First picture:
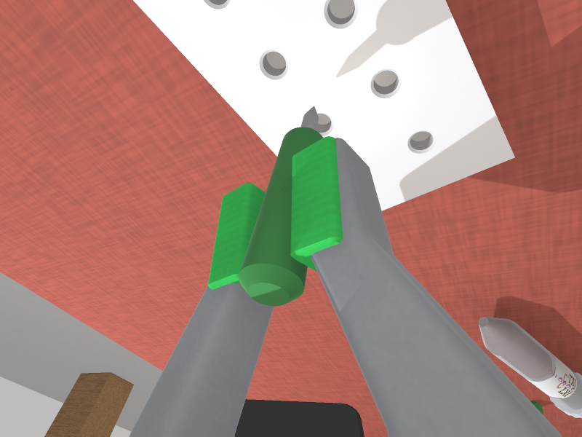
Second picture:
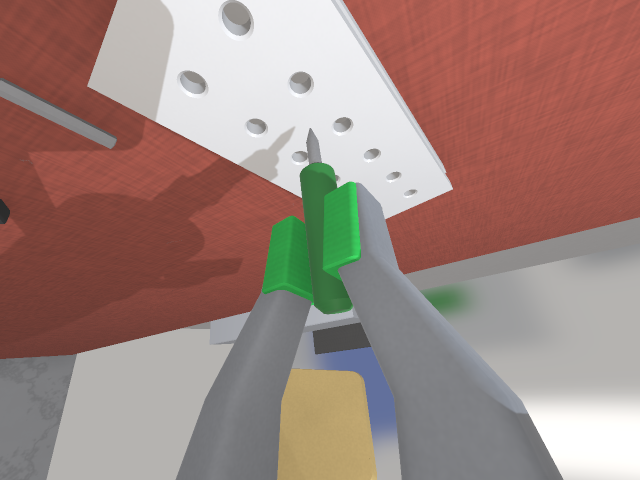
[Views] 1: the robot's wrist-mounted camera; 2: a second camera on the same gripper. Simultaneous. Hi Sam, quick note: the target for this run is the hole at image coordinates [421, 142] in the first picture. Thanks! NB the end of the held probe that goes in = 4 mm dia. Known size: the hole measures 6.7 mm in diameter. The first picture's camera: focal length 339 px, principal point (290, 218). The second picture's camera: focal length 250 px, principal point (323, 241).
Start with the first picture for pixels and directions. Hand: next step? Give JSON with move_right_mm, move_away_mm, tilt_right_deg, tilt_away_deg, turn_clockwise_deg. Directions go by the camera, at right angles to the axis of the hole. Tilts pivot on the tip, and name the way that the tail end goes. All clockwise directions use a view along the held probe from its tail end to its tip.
{"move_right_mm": 30.5, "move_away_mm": 17.7, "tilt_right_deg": 0, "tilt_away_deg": 0, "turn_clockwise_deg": 0}

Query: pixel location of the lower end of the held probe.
(313, 107)

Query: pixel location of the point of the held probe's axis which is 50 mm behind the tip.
(279, 247)

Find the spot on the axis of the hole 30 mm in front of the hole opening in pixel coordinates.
(434, 210)

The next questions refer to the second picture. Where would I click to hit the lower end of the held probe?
(310, 128)

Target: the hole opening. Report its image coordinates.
(192, 85)

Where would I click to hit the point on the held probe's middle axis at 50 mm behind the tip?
(331, 273)

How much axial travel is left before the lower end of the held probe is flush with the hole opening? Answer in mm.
7.8 mm

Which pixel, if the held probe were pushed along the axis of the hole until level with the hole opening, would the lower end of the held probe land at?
(307, 112)

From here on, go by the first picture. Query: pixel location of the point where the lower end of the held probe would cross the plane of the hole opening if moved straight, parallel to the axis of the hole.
(316, 94)
